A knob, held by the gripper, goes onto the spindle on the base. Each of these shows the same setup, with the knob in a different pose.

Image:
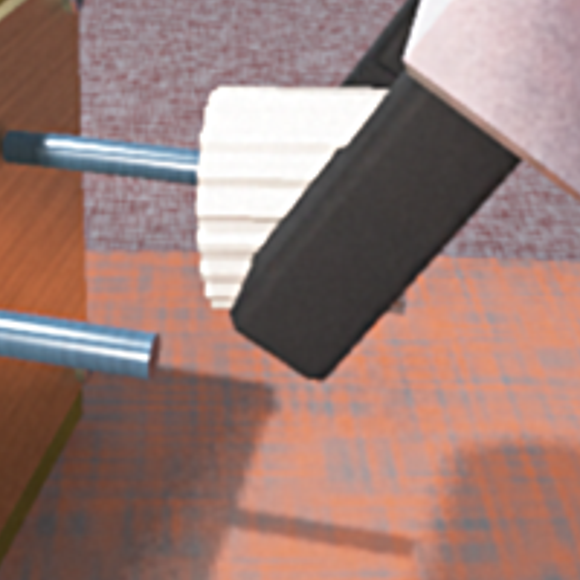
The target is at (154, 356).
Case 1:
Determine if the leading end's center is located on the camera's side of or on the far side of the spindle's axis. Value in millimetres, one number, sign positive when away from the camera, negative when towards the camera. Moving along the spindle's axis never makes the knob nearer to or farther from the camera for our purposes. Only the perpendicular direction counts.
+11.2
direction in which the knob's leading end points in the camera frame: [-0.99, -0.05, 0.16]

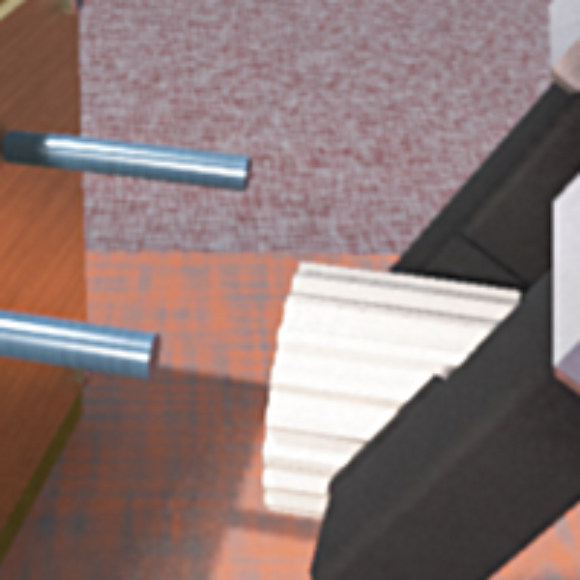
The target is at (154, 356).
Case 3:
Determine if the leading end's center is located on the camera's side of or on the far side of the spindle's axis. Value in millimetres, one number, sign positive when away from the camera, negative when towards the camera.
-3.8
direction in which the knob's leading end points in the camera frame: [-0.97, -0.14, 0.17]

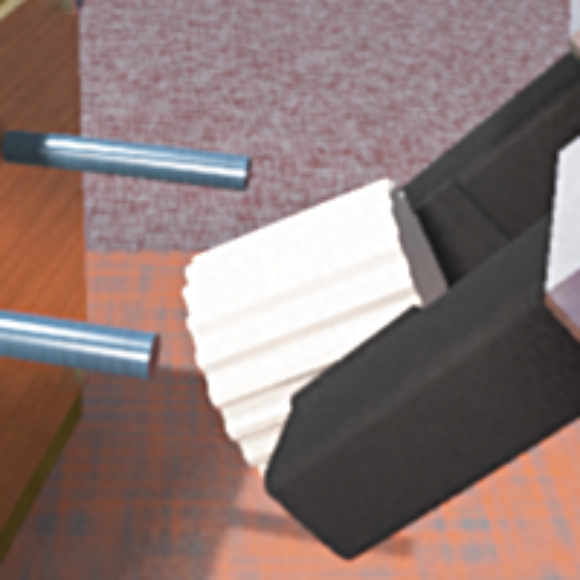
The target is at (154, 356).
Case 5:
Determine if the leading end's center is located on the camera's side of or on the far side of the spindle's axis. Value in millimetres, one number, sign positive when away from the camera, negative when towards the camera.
-0.1
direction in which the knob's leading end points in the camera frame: [-0.89, 0.33, 0.33]
